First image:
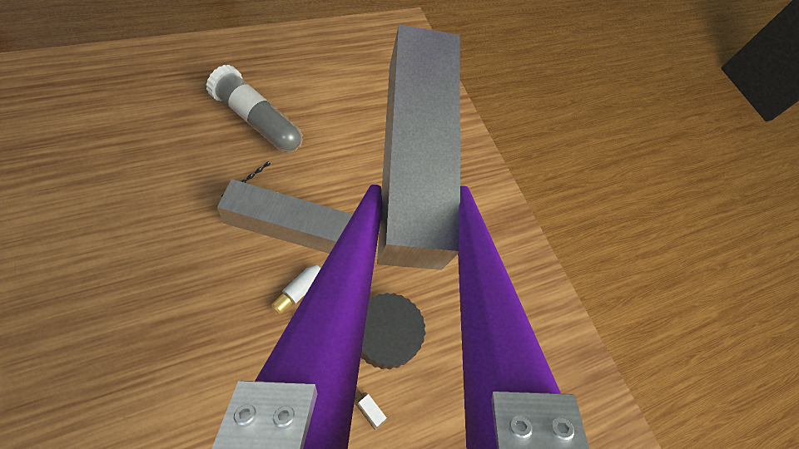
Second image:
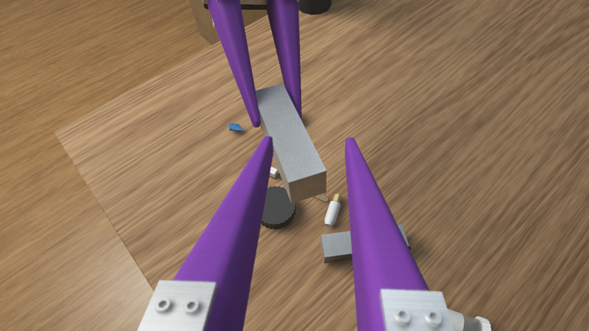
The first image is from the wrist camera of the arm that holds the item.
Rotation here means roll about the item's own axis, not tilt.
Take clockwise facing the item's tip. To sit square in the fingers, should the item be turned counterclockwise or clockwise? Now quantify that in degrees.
13° clockwise
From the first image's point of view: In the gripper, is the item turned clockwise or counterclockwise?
Clockwise
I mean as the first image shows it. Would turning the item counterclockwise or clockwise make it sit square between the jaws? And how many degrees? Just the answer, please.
13° counterclockwise
